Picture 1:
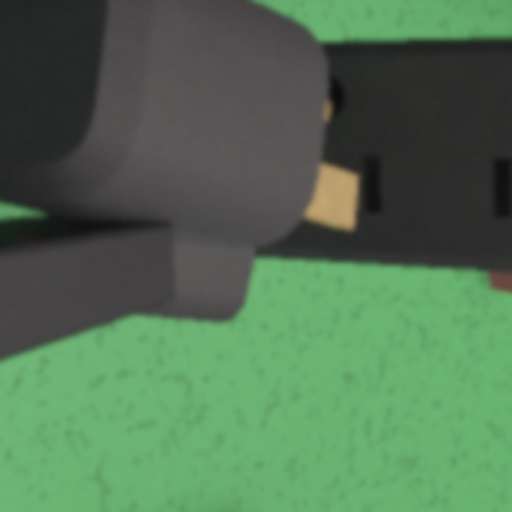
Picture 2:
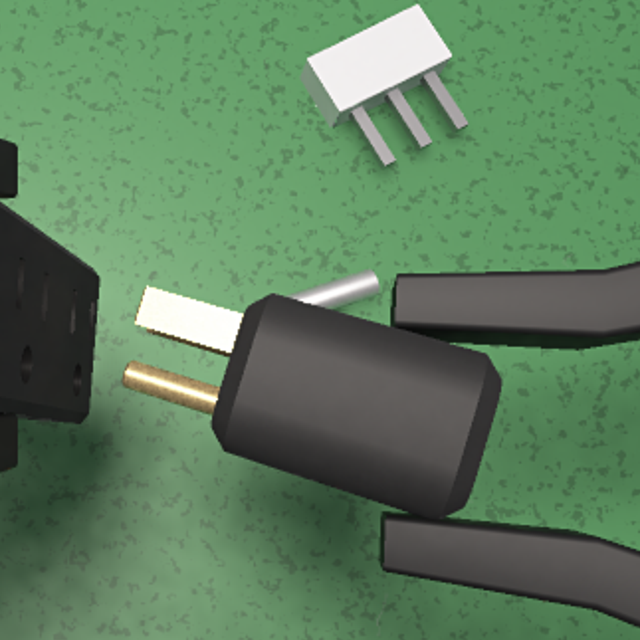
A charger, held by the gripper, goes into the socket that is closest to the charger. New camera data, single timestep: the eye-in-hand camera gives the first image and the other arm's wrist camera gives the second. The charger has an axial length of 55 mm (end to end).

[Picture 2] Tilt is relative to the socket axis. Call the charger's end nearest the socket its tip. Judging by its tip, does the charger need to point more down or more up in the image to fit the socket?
down
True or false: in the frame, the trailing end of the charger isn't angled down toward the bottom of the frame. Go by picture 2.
False
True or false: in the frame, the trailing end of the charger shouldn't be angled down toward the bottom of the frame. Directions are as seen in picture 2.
True
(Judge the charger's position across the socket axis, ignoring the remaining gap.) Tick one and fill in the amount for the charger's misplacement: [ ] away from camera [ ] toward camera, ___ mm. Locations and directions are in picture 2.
Toward camera, 3 mm
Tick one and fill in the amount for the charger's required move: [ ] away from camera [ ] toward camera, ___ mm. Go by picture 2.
Away from camera, 3 mm
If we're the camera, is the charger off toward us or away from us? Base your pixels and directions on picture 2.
toward us
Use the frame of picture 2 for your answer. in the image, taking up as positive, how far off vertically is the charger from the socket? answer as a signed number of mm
+2 mm
